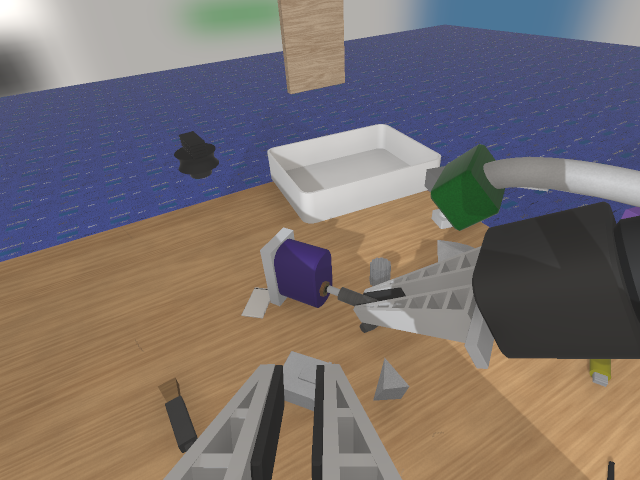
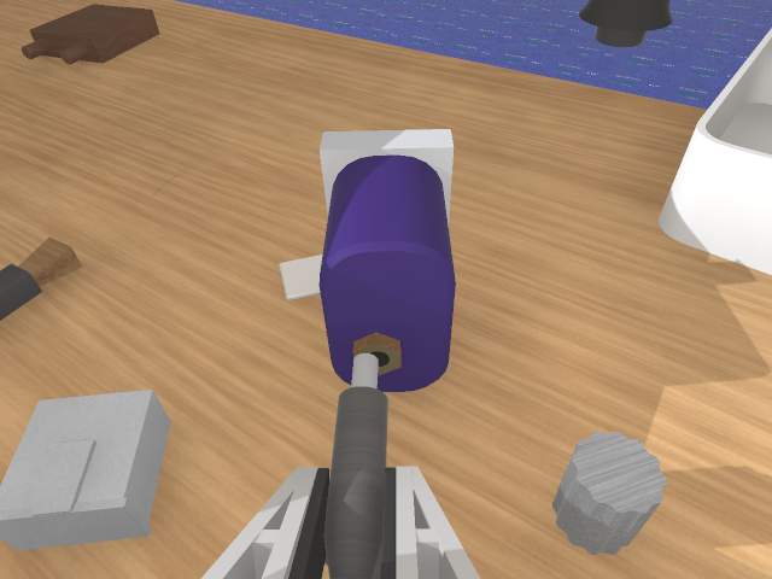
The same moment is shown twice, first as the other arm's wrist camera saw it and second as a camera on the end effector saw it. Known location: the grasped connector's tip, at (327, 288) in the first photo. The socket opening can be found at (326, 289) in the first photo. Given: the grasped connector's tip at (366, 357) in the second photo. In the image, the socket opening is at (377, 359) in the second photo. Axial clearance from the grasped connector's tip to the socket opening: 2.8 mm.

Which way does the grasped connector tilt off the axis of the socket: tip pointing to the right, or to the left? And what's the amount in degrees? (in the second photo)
right, 1.2 deg

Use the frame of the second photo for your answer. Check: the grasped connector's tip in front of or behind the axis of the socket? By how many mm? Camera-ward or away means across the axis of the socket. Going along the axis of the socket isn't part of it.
in front, 4 mm

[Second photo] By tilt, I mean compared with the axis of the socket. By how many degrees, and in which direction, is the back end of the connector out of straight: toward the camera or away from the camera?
2.2°, away from the camera

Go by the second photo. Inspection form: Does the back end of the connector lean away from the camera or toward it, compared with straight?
The back end leans 2.2° away from the camera.

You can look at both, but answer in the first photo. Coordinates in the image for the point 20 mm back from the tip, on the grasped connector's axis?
(351, 297)

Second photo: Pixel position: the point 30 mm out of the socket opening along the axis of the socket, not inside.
(374, 482)

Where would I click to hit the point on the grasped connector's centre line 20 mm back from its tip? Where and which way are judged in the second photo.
(360, 439)

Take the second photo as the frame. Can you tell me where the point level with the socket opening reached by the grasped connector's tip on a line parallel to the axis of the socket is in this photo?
(366, 348)

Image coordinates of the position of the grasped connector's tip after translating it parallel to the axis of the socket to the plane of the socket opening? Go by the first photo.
(324, 287)
